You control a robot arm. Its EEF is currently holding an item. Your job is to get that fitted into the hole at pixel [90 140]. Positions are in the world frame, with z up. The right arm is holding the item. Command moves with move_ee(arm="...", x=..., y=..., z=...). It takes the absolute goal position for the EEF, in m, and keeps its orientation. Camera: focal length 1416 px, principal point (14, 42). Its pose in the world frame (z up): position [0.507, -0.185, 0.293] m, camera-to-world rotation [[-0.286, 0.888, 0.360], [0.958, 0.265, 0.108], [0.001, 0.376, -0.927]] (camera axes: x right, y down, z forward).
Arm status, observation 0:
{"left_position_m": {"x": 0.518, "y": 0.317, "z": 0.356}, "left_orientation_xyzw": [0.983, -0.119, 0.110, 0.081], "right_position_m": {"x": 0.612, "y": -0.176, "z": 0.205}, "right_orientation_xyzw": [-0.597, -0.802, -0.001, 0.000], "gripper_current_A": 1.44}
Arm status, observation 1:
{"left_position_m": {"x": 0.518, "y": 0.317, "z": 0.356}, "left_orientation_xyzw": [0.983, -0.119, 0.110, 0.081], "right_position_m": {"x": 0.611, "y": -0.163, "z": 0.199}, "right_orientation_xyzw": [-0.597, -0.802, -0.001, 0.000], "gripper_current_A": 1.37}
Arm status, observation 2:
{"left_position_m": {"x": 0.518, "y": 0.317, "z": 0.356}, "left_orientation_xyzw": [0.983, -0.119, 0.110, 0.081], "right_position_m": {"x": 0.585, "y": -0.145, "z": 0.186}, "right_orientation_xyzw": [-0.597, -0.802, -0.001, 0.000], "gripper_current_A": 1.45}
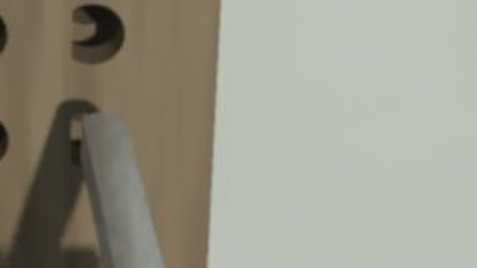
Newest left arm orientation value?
[0.983, -0.119, 0.110, 0.081]
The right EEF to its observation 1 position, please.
move_ee(arm="right", x=0.611, y=-0.163, z=0.199)
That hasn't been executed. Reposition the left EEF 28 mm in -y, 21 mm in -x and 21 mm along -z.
move_ee(arm="left", x=0.497, y=0.289, z=0.335)
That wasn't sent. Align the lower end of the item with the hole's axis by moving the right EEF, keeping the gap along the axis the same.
move_ee(arm="right", x=0.591, y=-0.143, z=0.186)
